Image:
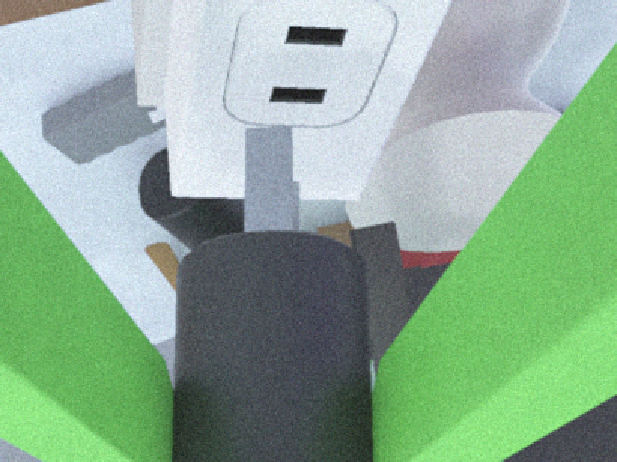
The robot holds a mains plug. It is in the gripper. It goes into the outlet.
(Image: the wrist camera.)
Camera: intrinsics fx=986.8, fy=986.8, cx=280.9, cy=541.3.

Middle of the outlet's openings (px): [306, 67]
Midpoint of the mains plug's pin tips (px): [274, 157]
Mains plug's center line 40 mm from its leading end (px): [273, 426]
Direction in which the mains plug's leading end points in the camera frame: [0.00, -0.97, 0.22]
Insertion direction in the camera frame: [-0.09, -0.97, 0.21]
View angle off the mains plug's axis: 56°
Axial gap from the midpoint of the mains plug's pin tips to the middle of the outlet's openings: 15.5 mm
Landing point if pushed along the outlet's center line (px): [264, 61]

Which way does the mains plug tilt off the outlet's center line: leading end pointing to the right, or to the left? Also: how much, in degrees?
Right, 5°

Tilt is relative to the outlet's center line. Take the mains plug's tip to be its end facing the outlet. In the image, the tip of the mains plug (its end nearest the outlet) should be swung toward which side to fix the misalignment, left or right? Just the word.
left

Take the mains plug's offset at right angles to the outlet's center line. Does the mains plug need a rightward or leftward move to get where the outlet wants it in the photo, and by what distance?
Rightward, 6.0 mm

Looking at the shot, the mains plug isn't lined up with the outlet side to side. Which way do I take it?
Right

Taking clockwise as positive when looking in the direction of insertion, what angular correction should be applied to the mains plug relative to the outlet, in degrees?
16°

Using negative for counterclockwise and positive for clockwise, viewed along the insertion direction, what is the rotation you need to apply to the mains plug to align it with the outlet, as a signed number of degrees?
+16°

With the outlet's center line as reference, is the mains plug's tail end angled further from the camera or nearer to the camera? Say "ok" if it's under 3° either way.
ok

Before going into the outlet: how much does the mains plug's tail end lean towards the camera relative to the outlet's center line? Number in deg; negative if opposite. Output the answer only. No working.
+1

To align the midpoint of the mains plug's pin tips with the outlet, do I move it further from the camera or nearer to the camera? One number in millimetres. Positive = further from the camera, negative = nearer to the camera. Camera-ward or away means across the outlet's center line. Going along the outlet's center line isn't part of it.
+2.4
